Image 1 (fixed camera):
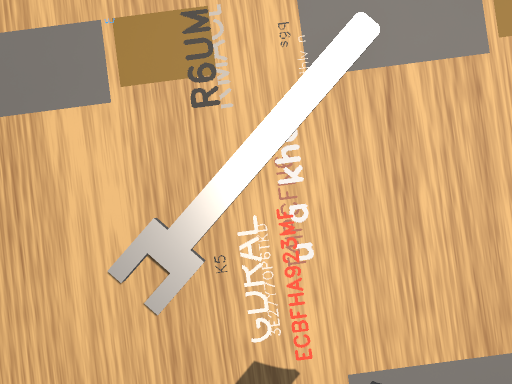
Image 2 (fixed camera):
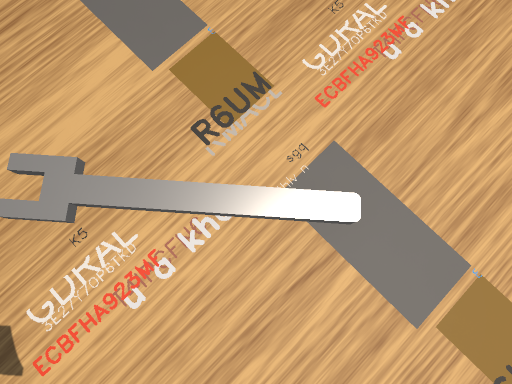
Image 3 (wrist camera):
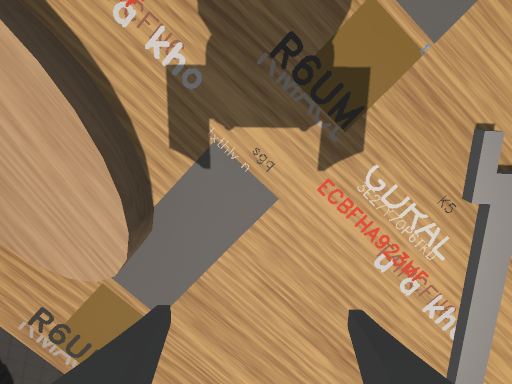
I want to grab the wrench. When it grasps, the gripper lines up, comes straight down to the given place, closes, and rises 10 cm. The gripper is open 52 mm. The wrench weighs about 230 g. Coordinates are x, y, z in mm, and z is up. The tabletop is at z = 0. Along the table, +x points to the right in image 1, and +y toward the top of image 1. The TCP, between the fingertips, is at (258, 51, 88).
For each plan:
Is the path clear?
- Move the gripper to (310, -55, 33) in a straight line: No.
